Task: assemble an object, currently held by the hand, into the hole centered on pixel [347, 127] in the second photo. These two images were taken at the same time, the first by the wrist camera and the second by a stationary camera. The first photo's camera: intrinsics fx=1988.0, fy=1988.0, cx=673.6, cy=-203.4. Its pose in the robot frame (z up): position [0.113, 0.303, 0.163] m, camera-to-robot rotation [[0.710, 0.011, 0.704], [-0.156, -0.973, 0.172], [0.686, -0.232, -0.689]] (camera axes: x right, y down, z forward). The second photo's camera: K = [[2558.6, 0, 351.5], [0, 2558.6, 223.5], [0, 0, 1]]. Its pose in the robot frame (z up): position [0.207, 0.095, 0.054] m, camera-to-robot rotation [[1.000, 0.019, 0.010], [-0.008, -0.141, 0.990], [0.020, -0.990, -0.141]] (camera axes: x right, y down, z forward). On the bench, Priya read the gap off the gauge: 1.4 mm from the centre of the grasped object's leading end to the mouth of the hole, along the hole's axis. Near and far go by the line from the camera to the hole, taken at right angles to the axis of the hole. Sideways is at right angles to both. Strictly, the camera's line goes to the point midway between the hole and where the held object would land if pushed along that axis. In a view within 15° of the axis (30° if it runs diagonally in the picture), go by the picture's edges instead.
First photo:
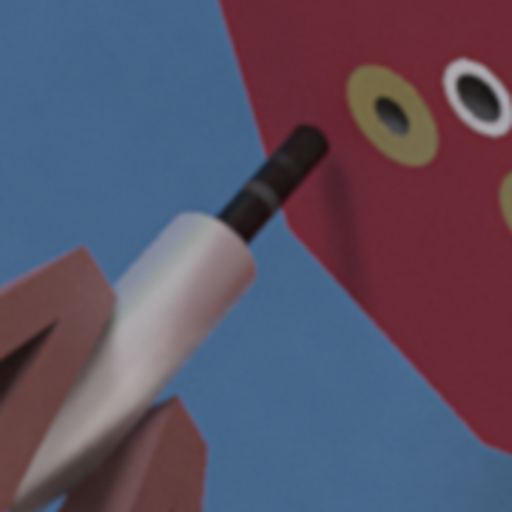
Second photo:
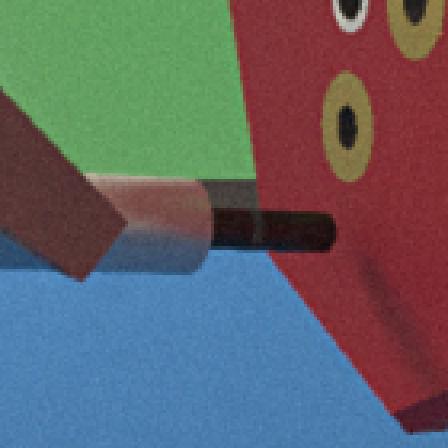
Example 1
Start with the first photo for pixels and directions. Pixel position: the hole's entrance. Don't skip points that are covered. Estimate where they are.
(392, 115)
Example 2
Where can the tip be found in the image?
(315, 135)
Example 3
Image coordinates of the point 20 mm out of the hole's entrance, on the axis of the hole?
(210, 266)
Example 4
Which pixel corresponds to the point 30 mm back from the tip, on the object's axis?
(79, 405)
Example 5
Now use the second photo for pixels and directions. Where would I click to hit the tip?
(329, 233)
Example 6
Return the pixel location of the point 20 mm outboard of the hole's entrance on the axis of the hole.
(126, 134)
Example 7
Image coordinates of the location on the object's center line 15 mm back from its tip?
(176, 226)
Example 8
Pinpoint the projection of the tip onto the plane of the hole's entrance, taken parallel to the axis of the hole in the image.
(344, 232)
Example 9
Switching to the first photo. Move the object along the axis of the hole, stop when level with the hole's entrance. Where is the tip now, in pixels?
(327, 126)
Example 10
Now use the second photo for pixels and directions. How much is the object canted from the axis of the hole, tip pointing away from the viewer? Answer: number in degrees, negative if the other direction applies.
7.9
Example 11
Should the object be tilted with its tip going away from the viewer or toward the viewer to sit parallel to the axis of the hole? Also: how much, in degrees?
toward, 7.9°
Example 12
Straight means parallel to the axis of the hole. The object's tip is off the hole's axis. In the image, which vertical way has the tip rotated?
Down
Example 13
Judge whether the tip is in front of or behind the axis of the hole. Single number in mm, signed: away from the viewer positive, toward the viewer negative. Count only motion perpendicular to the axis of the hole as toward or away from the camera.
1.5
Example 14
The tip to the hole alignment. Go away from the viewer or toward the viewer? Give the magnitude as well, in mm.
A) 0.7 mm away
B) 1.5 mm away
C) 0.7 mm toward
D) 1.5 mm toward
D
